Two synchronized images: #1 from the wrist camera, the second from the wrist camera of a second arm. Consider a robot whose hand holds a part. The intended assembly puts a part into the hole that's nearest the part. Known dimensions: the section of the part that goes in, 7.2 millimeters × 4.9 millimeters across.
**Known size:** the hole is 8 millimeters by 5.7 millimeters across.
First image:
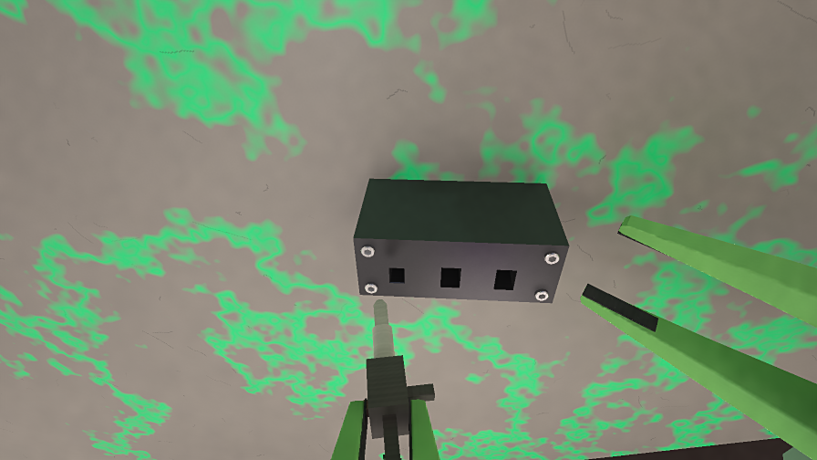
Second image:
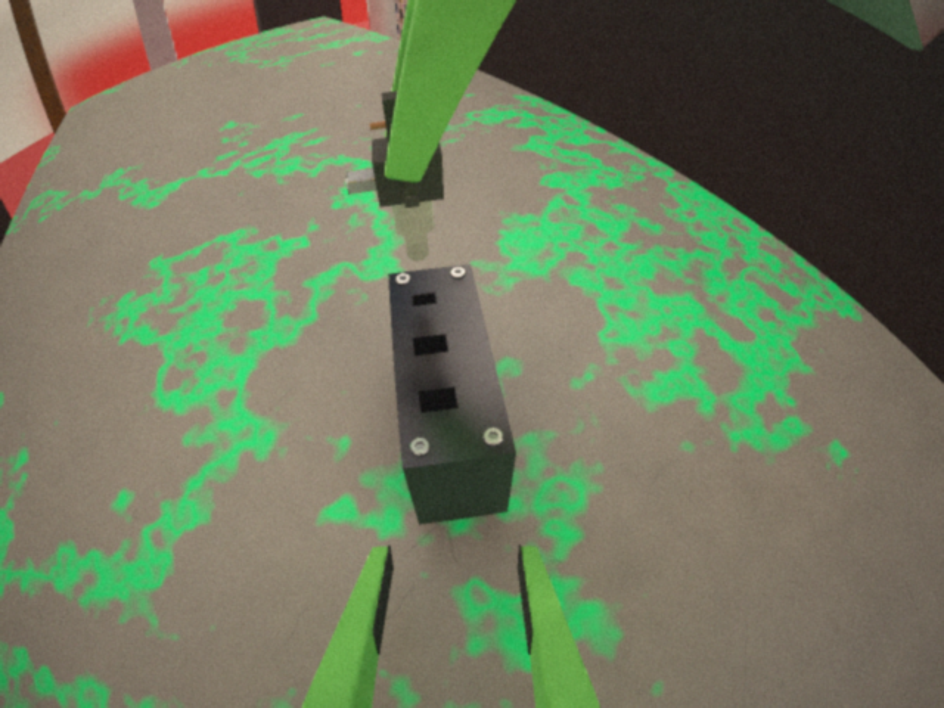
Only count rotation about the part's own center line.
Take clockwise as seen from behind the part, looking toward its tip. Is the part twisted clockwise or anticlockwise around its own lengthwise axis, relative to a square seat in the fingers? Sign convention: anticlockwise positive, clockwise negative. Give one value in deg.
1
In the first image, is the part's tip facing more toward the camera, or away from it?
away
